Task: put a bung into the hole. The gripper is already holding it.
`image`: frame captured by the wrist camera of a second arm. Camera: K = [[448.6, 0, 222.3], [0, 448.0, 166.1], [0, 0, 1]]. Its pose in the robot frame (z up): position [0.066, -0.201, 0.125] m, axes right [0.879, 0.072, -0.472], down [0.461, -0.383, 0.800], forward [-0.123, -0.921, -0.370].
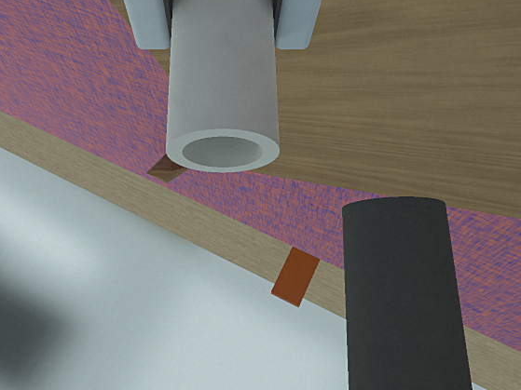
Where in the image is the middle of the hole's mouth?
(222, 153)

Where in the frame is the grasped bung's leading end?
(391, 207)

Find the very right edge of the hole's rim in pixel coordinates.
(263, 150)

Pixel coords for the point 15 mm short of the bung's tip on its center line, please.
(404, 353)

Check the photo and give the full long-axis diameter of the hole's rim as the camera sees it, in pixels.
81 px

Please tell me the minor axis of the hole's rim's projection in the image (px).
31 px

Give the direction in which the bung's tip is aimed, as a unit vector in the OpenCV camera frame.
[0.02, -0.96, 0.28]

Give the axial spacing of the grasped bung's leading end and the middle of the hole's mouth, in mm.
11.2 mm

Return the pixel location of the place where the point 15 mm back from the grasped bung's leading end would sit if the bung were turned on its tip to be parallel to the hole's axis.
(412, 354)

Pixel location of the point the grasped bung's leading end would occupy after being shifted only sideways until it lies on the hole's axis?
(222, 230)

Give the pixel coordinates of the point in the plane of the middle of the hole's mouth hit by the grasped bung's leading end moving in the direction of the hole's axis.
(379, 116)

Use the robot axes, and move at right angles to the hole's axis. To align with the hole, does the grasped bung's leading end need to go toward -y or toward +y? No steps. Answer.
-y

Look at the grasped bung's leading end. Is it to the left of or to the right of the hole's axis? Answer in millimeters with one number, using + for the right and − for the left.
20.4

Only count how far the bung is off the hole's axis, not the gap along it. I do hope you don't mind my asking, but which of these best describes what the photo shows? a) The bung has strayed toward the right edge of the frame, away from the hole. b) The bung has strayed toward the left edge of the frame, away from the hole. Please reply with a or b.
a

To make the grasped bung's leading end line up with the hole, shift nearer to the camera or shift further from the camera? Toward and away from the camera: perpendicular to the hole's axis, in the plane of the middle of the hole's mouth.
further

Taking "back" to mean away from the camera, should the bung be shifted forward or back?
back

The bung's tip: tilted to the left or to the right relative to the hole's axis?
right

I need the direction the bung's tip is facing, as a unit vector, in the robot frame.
[-0.46, 0.11, -0.88]

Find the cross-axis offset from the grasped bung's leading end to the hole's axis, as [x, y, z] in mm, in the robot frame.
[-15.9, -12.9, 8.1]

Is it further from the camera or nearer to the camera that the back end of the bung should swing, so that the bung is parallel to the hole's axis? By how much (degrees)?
nearer, 4.0°

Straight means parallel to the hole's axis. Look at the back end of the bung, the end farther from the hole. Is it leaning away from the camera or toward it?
Away
